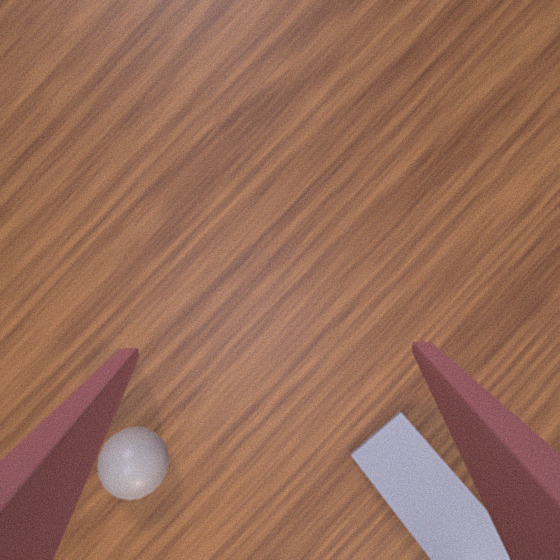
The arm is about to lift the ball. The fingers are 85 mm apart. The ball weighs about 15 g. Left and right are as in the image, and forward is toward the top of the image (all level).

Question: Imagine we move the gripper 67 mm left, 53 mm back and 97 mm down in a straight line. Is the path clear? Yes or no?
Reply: Yes
